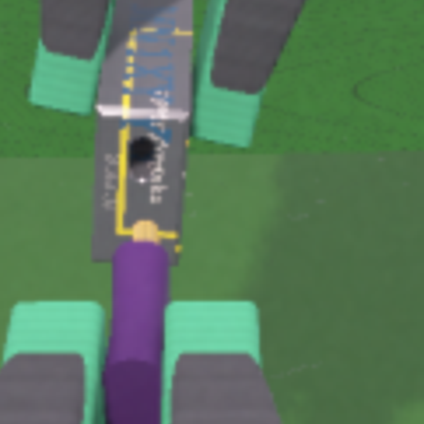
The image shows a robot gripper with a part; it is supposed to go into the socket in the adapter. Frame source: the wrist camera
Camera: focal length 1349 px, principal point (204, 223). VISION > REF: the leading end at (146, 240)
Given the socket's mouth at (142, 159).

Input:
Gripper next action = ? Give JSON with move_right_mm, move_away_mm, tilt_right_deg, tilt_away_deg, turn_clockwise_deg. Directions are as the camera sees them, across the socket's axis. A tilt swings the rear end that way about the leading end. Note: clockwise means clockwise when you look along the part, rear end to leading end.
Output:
{"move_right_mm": -1.1, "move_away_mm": 2.1, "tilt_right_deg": 0, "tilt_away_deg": 0, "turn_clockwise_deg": 5}
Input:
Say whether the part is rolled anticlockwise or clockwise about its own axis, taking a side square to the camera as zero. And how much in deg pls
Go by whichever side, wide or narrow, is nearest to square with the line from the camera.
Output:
5° anticlockwise
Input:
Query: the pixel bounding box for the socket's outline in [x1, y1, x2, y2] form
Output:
[128, 138, 156, 180]
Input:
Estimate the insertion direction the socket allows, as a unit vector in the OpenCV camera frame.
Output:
[0.00, -0.55, 0.83]
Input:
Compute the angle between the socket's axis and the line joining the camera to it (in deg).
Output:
31
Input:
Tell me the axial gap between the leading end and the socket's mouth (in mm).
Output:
21.8
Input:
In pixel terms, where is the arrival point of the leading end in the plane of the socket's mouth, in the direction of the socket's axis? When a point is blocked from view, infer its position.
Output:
(151, 146)
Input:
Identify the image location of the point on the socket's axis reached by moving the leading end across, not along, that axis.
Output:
(135, 254)
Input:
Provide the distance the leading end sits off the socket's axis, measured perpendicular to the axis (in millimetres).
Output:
2.4
